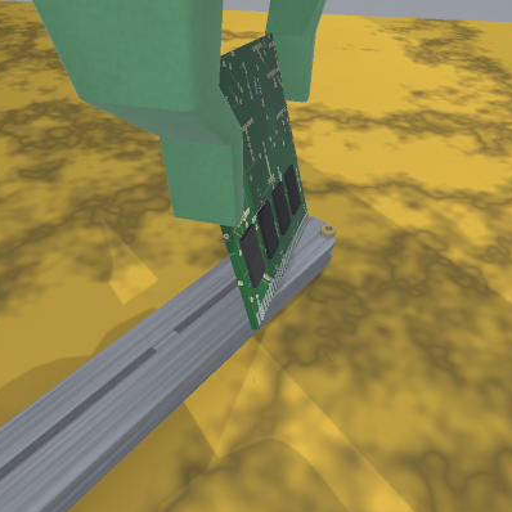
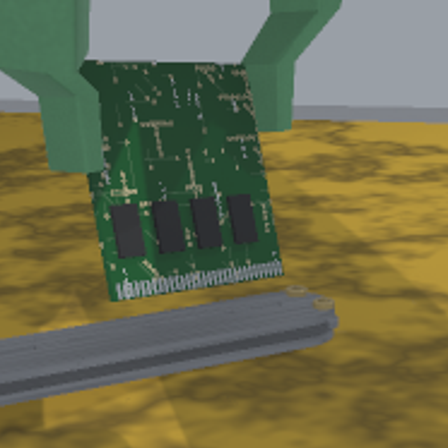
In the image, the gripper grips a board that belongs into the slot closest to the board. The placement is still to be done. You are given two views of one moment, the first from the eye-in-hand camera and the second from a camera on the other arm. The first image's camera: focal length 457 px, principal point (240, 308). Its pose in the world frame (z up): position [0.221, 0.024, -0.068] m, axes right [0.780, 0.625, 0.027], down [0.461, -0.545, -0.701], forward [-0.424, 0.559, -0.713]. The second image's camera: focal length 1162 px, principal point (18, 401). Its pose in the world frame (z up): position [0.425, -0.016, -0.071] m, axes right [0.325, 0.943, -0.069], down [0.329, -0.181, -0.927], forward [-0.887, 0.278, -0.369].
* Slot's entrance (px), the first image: (243, 276)
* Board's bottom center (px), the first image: (285, 265)
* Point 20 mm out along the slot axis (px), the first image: (245, 227)
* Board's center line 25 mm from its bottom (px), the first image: (266, 186)
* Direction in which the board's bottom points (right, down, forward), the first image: [0.26, 0.82, 0.52]
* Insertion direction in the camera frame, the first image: [-0.03, 0.70, 0.71]
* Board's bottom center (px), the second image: (202, 288)
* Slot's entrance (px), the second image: (176, 322)
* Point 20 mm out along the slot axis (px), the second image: (174, 250)
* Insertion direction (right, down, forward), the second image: [0.07, 0.93, 0.37]
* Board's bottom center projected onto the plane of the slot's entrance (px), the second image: (203, 338)
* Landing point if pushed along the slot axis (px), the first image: (281, 298)

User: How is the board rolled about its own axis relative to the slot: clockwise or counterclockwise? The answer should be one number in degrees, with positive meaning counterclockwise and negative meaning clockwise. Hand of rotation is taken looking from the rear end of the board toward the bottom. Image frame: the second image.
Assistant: 21.4

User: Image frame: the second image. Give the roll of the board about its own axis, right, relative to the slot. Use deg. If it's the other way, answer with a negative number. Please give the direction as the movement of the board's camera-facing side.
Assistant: 21.4

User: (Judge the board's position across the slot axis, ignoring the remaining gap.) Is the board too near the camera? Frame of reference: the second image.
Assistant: Yes

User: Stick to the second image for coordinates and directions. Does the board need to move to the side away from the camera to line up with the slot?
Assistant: Yes

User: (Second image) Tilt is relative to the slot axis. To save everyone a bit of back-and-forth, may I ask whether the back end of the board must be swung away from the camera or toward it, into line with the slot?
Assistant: Toward
